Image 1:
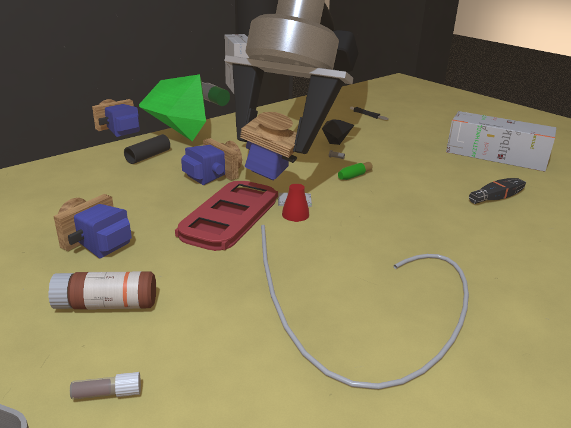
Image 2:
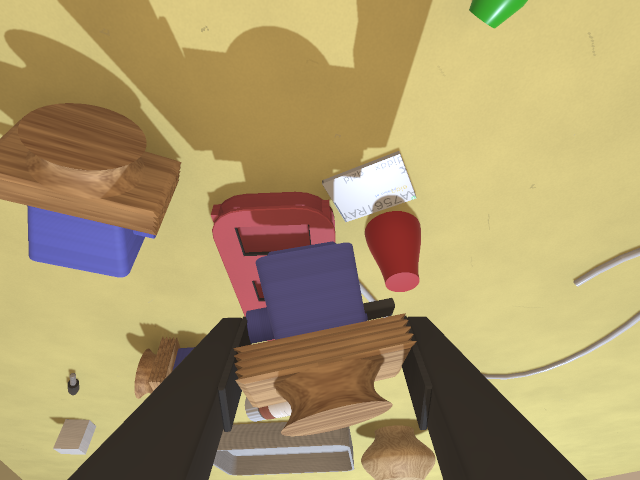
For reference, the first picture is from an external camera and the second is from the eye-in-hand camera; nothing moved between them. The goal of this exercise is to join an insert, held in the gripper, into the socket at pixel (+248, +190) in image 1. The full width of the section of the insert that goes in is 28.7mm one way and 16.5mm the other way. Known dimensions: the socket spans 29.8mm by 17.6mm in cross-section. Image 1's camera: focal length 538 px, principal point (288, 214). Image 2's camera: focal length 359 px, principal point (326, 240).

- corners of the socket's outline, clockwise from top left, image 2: (235, 228), (308, 225), (310, 252), (244, 255)
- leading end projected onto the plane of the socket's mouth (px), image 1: (265, 189)
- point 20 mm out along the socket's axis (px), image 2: (270, 278)

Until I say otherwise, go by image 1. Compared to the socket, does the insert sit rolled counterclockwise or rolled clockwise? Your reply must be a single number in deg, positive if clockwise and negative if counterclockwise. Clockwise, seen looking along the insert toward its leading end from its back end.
2

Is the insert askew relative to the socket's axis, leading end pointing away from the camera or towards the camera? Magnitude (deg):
away, 10 deg

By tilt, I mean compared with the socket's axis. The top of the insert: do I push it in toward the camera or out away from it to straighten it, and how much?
Out away from the camera, 10 degrees
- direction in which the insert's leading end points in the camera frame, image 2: [-0.21, -0.78, 0.59]
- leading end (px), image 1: (265, 172)
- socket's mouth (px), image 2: (274, 241)
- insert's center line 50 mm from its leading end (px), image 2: (332, 394)
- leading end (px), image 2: (302, 256)

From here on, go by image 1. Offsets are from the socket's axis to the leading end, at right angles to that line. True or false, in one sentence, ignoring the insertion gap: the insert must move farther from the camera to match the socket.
False, it must not move farther from the camera.

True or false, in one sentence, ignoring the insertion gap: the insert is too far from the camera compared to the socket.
True, it is too far from the camera.
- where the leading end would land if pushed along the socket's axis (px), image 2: (303, 223)

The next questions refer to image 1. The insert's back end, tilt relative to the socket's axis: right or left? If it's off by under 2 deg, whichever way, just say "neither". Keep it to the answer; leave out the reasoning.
right

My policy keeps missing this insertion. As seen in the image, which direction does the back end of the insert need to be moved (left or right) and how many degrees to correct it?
Left, 8 degrees
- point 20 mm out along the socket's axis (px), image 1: (248, 171)
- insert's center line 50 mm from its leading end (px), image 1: (273, 127)

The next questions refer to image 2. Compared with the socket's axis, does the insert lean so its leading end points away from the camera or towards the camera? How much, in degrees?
towards, 4 deg

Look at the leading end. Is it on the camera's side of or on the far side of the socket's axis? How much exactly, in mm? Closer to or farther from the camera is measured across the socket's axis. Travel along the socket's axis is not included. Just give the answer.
camera's side, 11.8 mm
